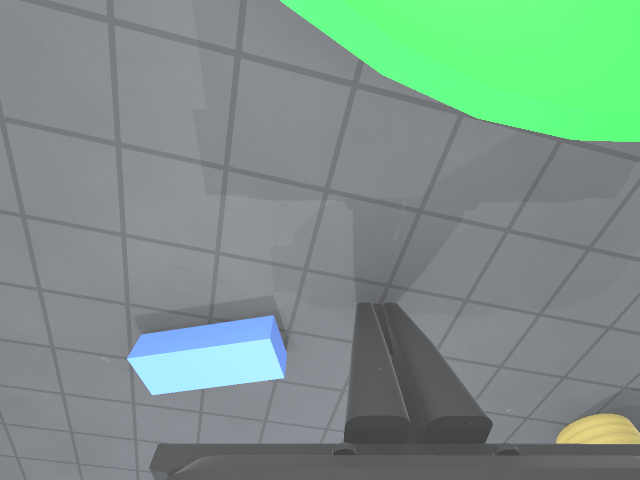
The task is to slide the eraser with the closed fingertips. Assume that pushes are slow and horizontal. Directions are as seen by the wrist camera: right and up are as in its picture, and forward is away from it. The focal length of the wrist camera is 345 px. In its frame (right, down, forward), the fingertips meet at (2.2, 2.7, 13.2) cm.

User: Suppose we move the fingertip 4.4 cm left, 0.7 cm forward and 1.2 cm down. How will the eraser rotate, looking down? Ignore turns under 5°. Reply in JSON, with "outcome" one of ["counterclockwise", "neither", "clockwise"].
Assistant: {"outcome": "neither"}
